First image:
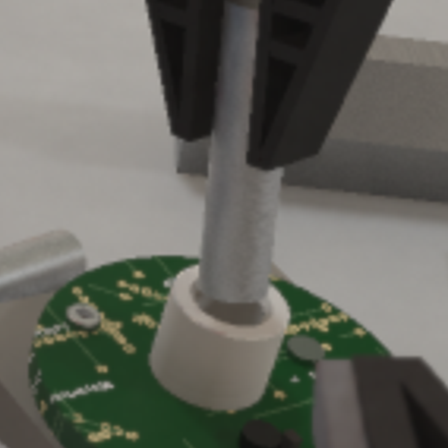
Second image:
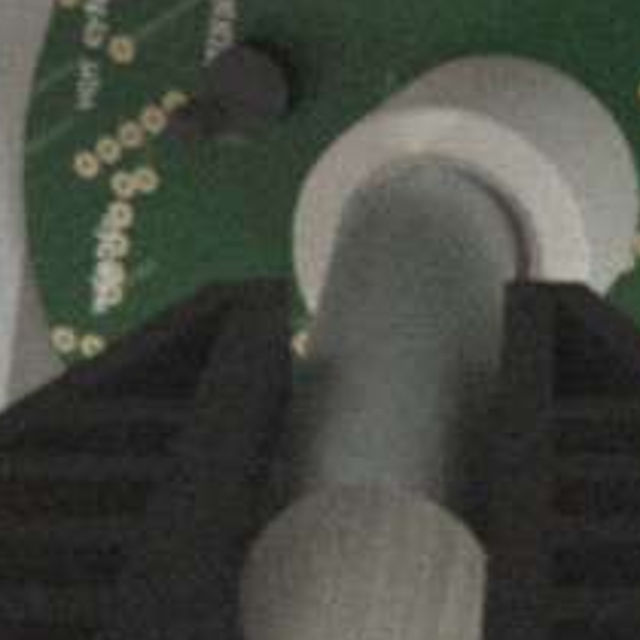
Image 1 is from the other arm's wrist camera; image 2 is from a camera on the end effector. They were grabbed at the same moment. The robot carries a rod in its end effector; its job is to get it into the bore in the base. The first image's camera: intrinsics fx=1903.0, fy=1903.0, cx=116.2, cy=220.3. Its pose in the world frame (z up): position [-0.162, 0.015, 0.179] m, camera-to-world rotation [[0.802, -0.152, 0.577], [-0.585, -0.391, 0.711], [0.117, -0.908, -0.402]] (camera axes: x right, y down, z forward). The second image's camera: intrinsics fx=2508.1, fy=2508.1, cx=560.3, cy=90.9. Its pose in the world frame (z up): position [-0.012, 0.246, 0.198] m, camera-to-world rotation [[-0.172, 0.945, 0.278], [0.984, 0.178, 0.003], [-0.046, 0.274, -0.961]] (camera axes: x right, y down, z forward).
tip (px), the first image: (232, 287)
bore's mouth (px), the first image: (231, 299)
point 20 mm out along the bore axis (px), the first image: (262, 209)
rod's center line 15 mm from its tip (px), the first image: (241, 210)
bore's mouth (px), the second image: (437, 257)
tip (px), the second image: (424, 258)
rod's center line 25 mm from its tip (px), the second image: (402, 391)
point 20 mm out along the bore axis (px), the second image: (345, 350)
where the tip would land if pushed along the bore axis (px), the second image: (437, 245)
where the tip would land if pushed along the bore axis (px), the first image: (228, 301)
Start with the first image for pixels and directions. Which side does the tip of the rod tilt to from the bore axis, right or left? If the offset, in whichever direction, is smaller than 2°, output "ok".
right
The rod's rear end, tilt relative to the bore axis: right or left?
left
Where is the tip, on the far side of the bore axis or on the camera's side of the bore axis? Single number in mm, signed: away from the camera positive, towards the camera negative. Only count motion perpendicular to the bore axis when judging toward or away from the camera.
-1
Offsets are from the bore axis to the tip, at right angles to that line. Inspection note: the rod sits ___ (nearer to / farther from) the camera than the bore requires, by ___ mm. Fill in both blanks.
Nearer to, 1 mm
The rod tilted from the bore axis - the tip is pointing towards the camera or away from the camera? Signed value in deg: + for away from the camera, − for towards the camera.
-8
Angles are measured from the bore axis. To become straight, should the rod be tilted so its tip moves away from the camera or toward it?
It should be tilted so its tip moves away from the camera.
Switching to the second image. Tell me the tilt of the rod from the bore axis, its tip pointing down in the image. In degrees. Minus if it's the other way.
-1
